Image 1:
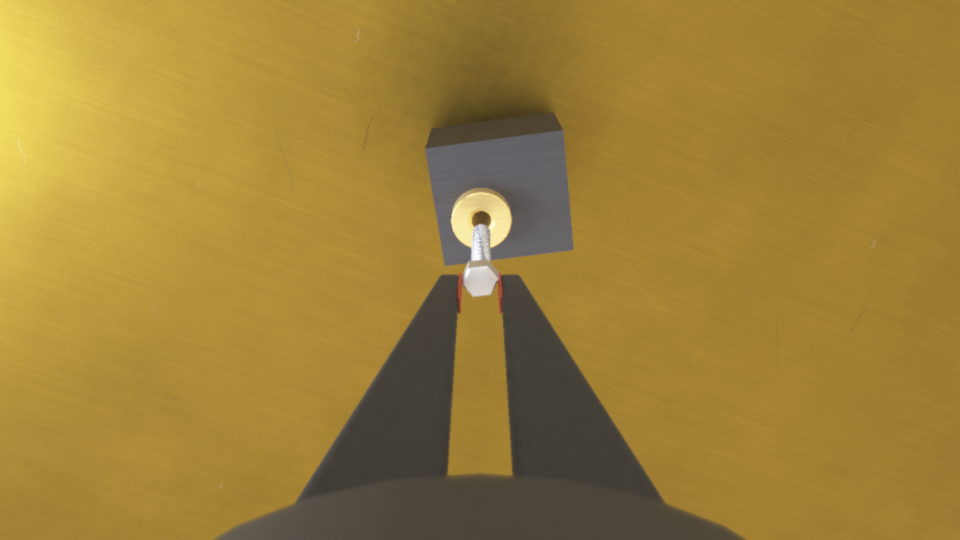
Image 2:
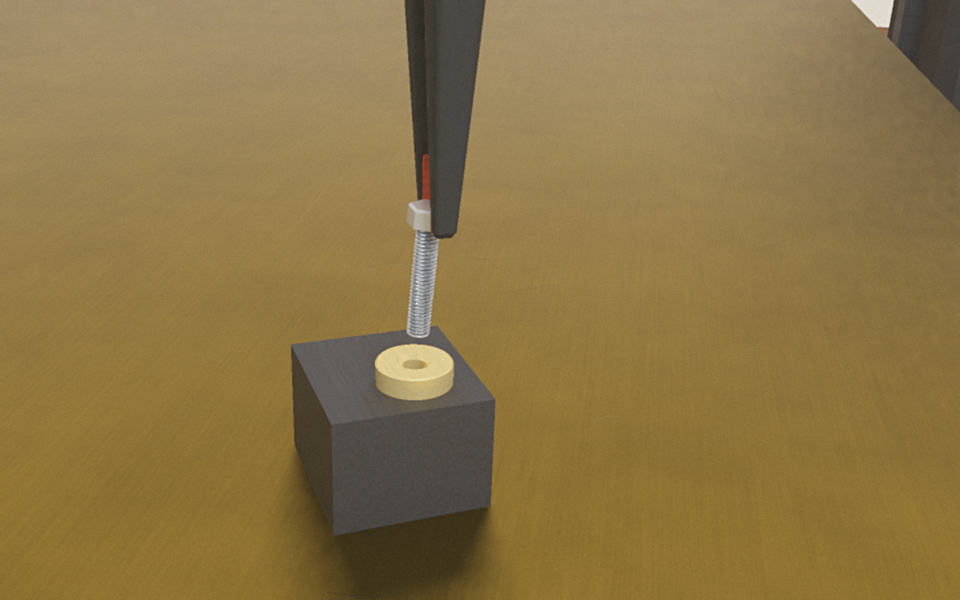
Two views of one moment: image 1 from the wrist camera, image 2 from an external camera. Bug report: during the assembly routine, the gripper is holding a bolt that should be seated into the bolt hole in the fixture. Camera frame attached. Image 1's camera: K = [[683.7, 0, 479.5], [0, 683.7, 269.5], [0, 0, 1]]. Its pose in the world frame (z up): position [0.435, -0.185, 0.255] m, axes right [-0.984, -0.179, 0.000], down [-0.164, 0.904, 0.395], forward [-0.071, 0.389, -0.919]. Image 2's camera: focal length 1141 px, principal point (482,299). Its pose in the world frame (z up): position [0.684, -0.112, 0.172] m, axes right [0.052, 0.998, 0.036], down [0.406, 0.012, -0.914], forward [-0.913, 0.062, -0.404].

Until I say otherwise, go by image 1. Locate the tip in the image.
(481,232)

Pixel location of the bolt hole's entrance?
(481,221)

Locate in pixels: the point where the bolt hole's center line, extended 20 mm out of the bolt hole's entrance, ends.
(481,243)

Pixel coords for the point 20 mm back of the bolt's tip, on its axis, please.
(480,259)

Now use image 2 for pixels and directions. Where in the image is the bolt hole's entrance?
(414,361)

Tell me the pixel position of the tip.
(417,332)

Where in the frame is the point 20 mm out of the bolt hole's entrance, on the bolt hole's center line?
(415,290)

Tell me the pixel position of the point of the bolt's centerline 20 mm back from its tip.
(424,260)

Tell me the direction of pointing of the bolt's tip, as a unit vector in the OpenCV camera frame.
[-0.11, 0.91, 0.40]

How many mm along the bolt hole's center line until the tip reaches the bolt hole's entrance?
8.0 mm

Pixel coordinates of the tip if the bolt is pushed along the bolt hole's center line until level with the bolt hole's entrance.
(417,360)

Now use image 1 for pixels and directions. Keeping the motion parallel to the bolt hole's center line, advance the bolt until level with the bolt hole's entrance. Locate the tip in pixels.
(481,224)

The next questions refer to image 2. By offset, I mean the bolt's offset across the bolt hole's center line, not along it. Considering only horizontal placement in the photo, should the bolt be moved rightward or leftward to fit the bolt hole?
It should be moved leftward.

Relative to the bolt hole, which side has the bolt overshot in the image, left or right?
Right

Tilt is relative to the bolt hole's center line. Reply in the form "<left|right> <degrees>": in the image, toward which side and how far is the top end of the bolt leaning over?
right 4

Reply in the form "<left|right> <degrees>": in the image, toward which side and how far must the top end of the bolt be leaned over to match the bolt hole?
left 4

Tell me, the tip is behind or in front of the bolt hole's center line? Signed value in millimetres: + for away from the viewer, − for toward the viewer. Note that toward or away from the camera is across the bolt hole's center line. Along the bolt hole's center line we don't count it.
0.2
